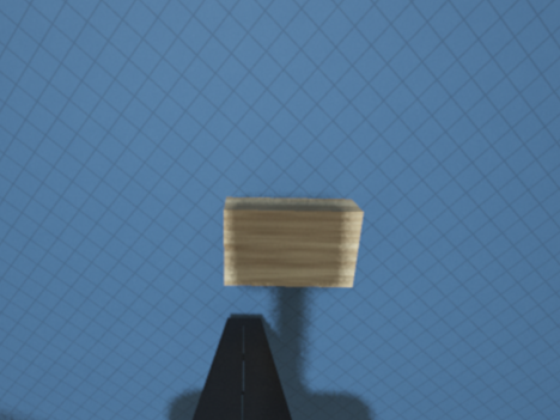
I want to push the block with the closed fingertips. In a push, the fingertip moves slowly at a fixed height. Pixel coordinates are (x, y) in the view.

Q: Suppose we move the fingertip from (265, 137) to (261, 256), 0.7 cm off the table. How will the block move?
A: It slides, and turns counterclockwise by about 25° (seen from above).
